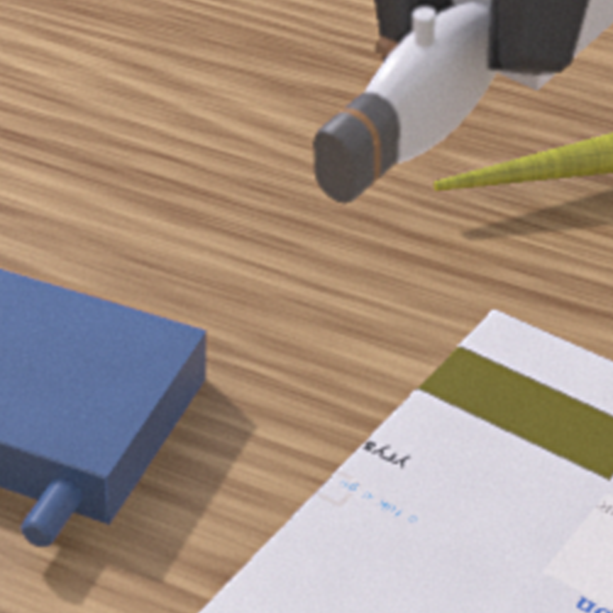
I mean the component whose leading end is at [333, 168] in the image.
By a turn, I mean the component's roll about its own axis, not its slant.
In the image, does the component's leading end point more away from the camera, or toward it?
Toward
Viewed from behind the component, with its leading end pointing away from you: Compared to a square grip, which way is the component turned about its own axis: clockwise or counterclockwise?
Counterclockwise
